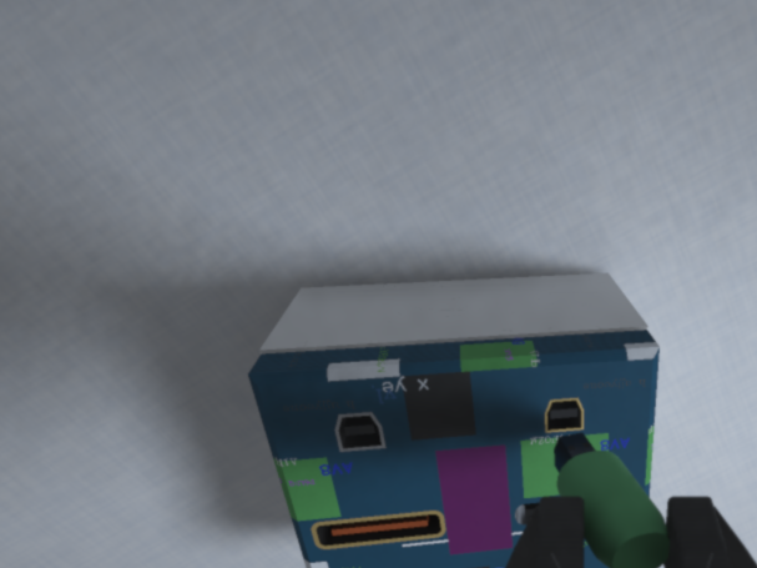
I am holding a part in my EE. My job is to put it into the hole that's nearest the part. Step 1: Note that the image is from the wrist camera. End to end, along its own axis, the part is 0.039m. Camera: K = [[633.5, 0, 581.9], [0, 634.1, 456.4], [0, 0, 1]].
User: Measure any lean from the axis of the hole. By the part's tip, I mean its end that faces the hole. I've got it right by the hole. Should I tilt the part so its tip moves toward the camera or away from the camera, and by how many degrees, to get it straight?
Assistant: Tip away from the camera, 3.0°
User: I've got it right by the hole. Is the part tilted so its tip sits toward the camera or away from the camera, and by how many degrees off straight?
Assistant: Tip toward the camera, 3.0°
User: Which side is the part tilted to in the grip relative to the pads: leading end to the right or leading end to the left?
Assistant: left
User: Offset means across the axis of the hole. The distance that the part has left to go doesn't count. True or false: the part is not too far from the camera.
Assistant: False
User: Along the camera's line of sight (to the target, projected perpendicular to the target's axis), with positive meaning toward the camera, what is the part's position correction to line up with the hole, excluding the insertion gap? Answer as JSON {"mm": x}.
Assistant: {"mm": 3}
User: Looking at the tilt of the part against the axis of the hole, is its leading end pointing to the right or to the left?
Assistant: left
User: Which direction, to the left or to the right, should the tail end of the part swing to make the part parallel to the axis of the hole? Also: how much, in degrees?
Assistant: 9.5° left
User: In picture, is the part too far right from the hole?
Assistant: No
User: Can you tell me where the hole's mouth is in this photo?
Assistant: (564, 415)
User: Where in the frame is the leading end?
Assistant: (570, 447)
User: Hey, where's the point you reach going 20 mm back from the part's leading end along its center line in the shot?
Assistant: (603, 497)
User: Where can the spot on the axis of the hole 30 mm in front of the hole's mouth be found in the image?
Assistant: (587, 486)
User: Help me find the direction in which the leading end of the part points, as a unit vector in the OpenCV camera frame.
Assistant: [-0.34, -0.50, 0.79]
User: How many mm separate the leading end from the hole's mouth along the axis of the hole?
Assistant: 10 mm
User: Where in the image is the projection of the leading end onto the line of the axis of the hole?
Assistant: (571, 436)
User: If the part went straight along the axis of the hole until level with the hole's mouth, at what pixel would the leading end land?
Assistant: (563, 426)
